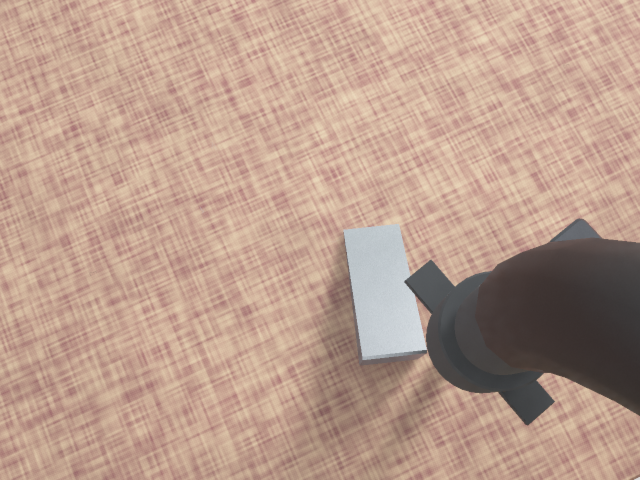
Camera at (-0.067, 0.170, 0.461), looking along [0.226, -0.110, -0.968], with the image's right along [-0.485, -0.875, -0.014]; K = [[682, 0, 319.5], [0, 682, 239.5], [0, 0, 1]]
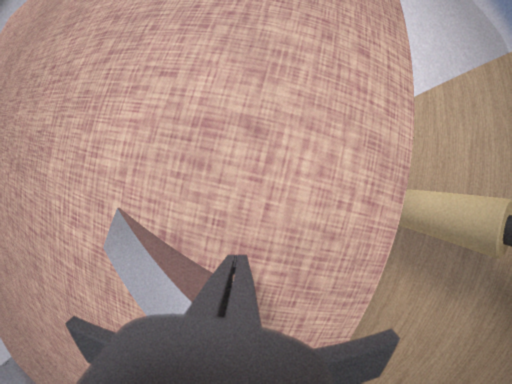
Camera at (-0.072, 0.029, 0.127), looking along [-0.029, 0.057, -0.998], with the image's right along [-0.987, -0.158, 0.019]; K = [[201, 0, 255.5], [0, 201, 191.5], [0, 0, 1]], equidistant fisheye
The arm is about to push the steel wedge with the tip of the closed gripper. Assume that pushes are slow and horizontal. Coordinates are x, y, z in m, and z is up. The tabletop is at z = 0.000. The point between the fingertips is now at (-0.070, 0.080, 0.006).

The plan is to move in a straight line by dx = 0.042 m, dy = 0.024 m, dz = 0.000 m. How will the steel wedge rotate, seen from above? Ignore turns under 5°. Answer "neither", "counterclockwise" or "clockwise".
clockwise
